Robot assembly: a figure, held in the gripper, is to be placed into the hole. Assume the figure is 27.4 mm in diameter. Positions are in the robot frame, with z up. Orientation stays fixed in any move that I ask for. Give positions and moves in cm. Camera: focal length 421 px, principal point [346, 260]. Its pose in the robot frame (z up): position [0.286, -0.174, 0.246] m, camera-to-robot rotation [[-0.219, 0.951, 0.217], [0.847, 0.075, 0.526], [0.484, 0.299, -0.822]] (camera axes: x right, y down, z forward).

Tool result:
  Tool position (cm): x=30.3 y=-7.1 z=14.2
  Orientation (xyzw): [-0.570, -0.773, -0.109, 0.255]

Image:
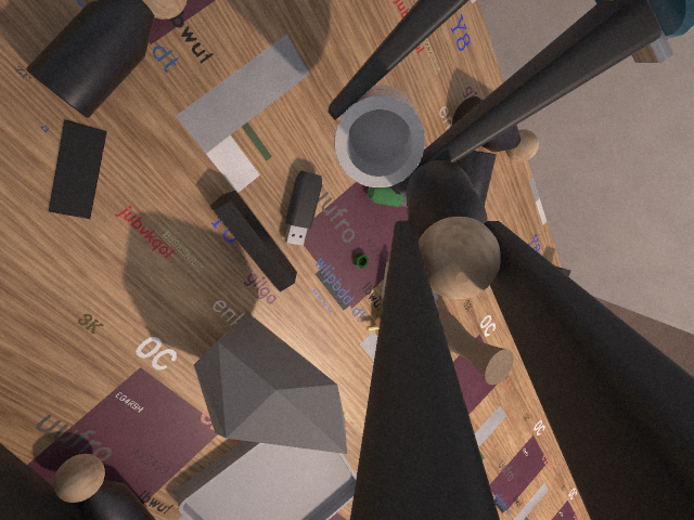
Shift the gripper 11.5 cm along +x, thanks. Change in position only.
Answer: x=11.5 y=0.0 z=0.0
